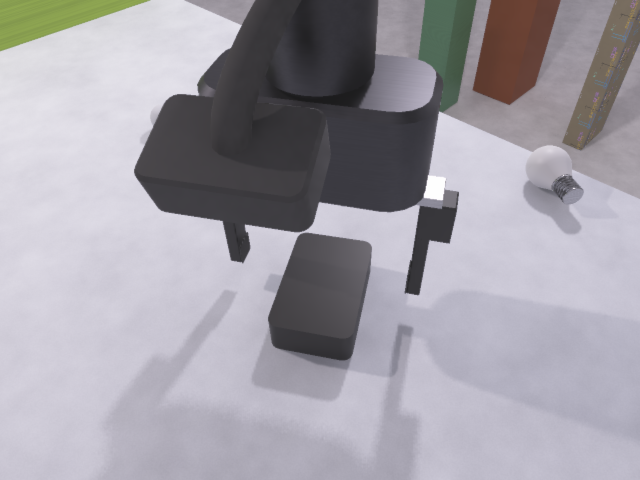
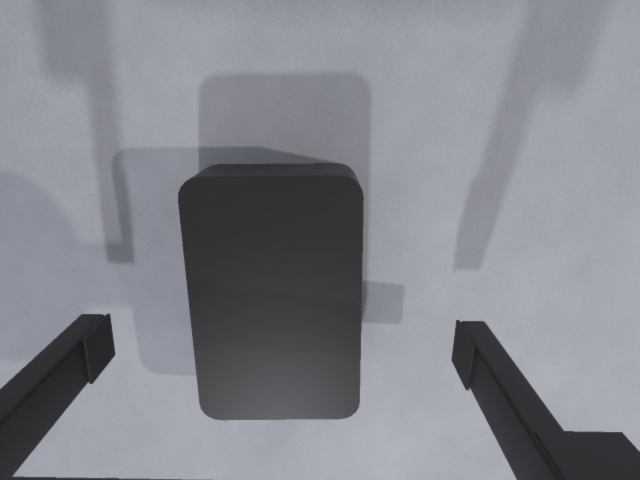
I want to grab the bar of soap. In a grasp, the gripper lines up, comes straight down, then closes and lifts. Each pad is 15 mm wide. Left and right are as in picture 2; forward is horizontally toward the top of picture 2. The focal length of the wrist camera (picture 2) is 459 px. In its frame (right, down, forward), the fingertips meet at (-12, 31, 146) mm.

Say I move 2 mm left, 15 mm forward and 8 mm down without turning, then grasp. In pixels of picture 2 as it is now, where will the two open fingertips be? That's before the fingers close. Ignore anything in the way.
(111, 281) and (445, 287)

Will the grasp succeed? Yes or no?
Yes

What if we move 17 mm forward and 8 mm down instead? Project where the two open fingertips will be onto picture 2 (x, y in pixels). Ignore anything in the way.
(116, 275) and (451, 282)

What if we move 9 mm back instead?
(117, 360) and (450, 366)

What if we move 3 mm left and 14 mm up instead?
(81, 358) and (455, 364)

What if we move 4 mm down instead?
(118, 327) and (449, 333)
